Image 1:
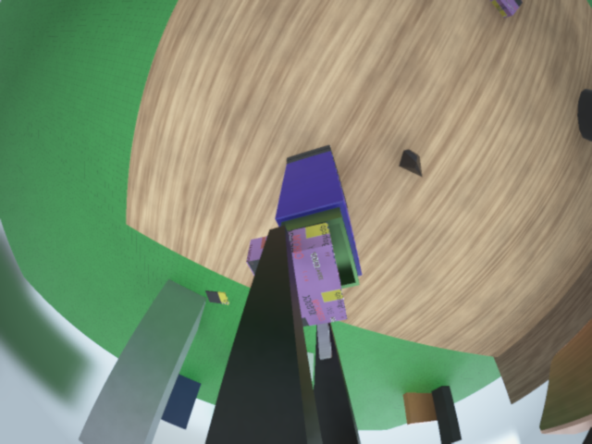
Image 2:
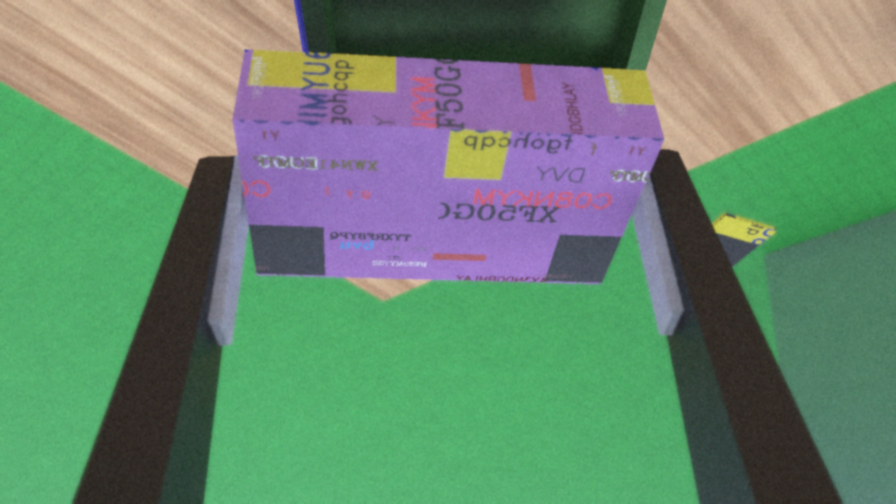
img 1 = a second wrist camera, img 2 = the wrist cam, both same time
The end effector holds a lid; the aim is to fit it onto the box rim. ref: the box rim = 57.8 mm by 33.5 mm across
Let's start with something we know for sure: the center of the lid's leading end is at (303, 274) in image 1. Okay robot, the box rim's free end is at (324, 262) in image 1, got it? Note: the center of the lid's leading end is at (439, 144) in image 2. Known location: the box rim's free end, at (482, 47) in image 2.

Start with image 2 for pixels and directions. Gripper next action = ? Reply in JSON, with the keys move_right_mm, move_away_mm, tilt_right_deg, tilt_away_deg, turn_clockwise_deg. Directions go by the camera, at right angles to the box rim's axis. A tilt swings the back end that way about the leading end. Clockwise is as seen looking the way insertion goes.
{"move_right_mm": 8.2, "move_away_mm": -9.6, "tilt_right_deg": 0, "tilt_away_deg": 4, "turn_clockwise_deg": -5}
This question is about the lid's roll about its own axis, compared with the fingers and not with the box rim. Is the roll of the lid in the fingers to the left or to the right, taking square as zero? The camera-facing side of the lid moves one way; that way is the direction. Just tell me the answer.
Right
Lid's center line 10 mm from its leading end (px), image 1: (304, 288)
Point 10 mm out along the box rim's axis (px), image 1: (325, 275)
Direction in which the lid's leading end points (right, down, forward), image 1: [-0.02, -0.58, 0.82]
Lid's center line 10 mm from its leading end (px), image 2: (441, 188)
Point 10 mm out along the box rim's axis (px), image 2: (485, 90)
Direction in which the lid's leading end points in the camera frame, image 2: [-0.04, -0.80, 0.60]
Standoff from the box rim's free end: 12.3 mm
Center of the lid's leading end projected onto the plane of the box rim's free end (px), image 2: (437, 91)
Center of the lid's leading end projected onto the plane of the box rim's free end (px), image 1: (304, 257)
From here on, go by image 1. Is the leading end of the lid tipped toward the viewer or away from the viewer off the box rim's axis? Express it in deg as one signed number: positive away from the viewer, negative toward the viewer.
1
